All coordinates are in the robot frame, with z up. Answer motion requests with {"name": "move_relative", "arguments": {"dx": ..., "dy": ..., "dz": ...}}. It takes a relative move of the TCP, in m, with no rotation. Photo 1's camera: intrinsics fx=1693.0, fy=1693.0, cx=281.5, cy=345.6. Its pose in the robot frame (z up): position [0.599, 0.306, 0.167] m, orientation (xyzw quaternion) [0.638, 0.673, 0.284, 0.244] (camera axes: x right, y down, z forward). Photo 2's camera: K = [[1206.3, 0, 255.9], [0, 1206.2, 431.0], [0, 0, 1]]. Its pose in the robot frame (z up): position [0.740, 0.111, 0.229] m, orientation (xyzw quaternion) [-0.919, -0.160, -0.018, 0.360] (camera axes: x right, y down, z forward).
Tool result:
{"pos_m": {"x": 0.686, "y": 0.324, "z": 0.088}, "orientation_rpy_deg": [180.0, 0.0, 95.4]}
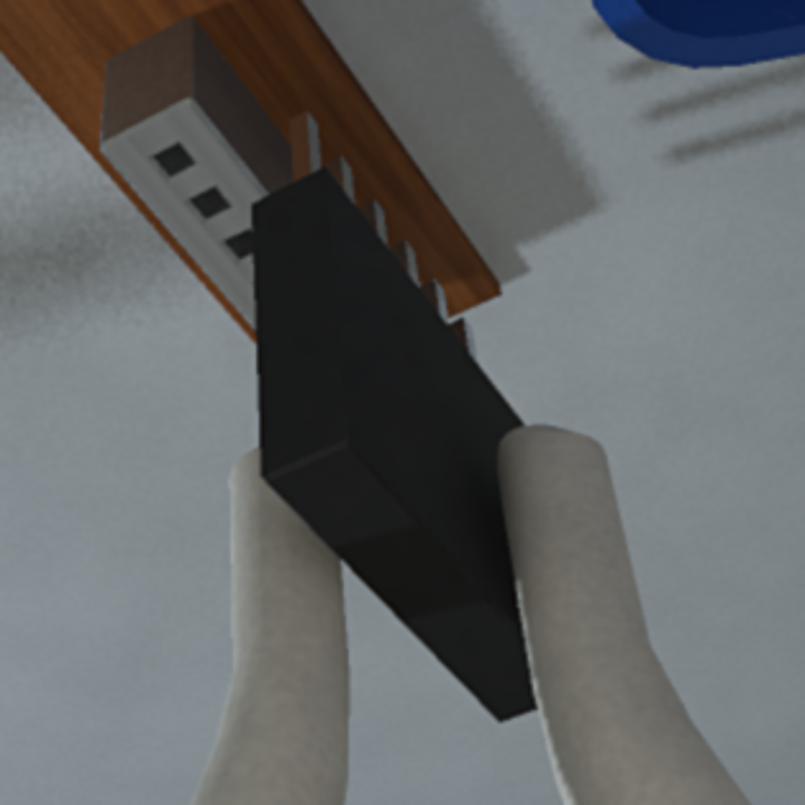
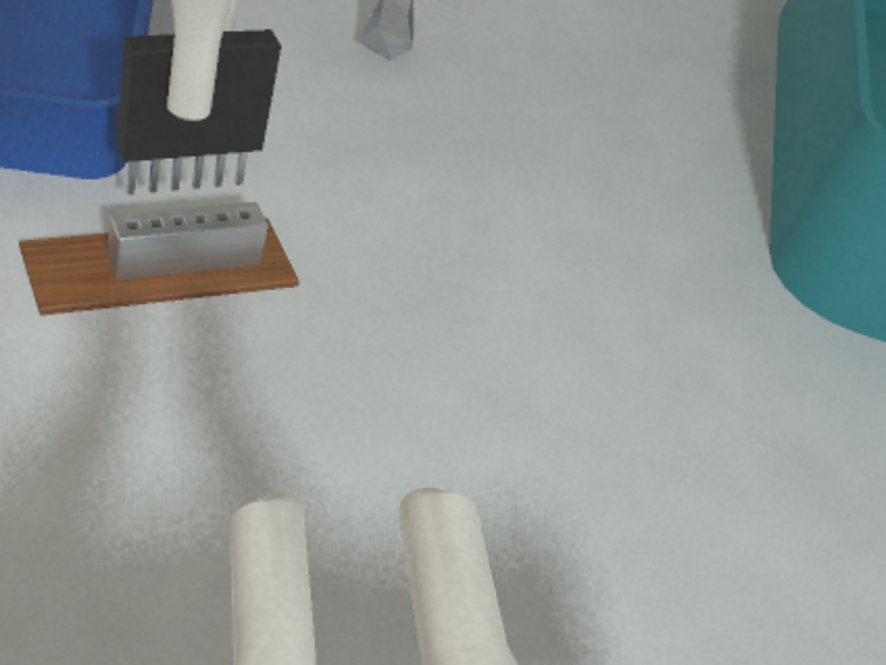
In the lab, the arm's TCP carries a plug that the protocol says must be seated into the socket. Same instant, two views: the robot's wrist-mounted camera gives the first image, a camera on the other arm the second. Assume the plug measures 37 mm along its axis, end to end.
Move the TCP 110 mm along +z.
{"name": "move_relative", "arguments": {"dx": 0.000, "dy": 0.000, "dz": 0.110}}
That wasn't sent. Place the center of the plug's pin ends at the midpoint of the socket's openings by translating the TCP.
{"name": "move_relative", "arguments": {"dx": 0.004, "dy": -0.010, "dz": 0.000}}
